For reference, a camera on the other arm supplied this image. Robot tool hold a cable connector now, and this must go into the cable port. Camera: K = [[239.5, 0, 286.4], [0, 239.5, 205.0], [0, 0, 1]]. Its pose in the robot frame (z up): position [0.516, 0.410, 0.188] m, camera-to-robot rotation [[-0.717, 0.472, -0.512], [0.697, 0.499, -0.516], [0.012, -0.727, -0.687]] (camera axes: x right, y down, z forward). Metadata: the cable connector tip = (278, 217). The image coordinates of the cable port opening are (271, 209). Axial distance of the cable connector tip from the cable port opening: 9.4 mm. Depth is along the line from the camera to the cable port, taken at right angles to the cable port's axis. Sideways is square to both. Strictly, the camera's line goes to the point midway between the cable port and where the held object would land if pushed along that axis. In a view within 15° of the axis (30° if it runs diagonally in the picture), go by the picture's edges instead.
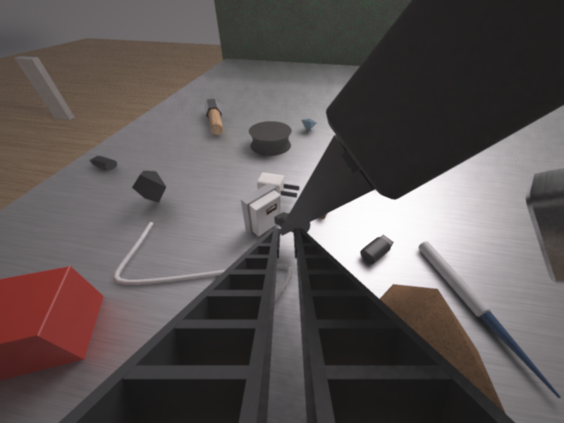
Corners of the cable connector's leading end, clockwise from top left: (273, 216), (283, 211), (283, 218), (274, 223)
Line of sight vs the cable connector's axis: 50°
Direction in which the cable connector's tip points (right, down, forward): [-0.73, -0.27, 0.63]
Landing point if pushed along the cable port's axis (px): (272, 212)
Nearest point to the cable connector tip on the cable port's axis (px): (278, 214)

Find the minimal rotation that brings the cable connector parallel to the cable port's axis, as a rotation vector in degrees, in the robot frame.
[-14, 0, -4]

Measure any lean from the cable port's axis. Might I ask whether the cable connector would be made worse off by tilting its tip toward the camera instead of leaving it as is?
No

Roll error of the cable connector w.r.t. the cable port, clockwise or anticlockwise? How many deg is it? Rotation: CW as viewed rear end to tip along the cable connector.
Can't tell exactly from this view: somewhere between 33° clockwise and 1° clockwise. I'd look again from closer, or from another side.

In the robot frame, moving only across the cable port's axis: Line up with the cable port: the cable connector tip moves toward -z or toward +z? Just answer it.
+z

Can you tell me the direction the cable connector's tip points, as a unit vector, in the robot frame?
[0.07, -0.97, -0.24]

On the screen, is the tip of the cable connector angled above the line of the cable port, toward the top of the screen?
No

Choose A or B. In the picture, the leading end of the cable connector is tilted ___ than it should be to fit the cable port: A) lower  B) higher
A

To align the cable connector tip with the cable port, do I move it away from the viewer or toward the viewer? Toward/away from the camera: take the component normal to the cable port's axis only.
Toward
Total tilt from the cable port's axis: 15°
